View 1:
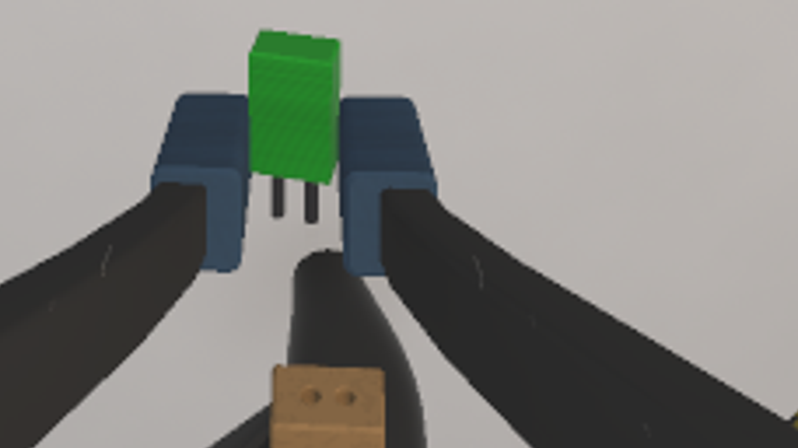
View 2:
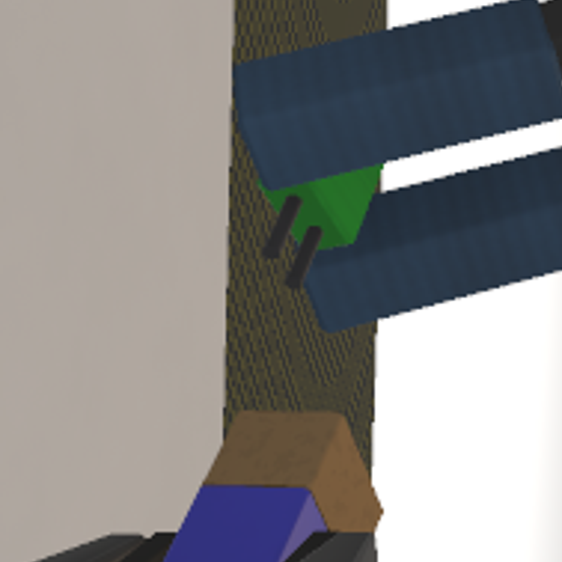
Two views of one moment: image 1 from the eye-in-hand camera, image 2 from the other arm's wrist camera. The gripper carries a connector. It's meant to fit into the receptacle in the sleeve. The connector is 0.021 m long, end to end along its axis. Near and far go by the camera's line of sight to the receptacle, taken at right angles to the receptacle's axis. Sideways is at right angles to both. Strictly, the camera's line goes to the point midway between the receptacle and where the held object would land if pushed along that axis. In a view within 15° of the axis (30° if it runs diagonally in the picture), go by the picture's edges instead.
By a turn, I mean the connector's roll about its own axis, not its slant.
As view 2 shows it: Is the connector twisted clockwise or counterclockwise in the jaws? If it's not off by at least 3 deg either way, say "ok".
Counterclockwise
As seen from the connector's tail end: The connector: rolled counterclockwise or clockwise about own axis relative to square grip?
Clockwise
